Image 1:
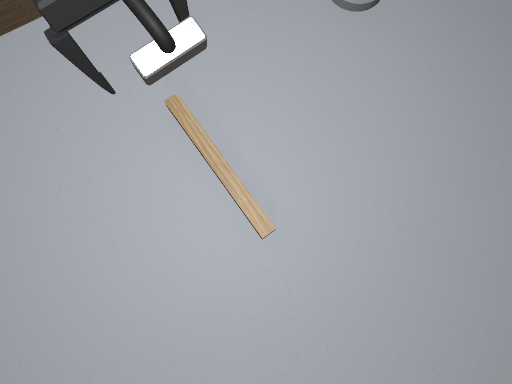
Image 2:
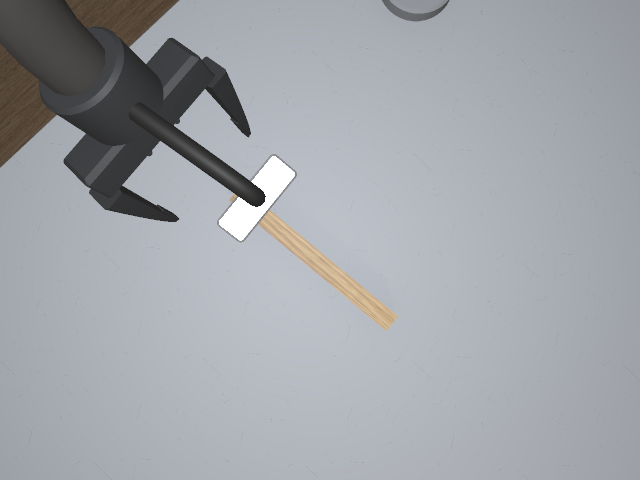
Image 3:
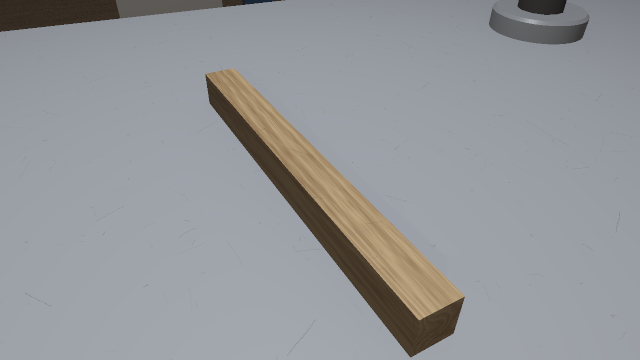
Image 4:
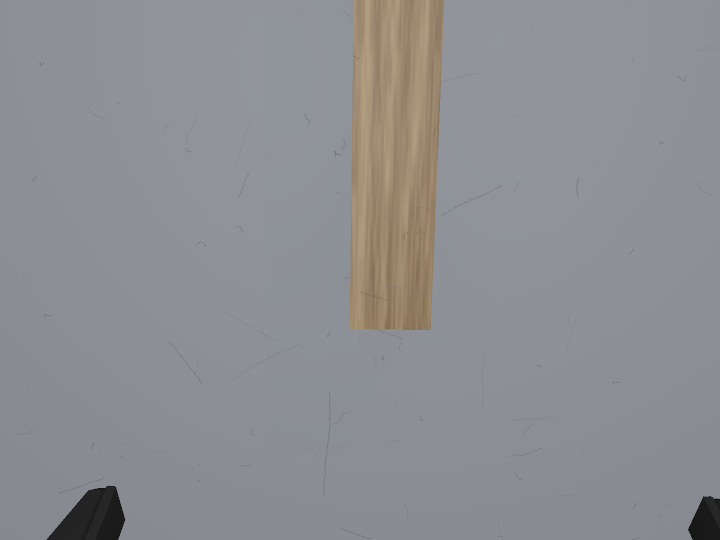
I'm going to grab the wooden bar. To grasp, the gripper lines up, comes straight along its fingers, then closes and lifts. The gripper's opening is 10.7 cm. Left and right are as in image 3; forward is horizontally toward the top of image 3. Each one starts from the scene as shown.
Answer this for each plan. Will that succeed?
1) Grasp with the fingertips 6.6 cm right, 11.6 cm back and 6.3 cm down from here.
Yes.
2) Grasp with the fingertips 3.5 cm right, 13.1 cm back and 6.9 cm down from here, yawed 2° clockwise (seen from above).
Yes.
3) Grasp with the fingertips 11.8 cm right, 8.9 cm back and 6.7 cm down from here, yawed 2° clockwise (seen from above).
No.
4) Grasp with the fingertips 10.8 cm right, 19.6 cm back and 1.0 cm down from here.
No.
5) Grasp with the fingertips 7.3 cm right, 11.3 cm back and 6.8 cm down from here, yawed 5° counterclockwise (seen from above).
Yes.
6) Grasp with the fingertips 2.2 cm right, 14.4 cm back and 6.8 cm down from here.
No.
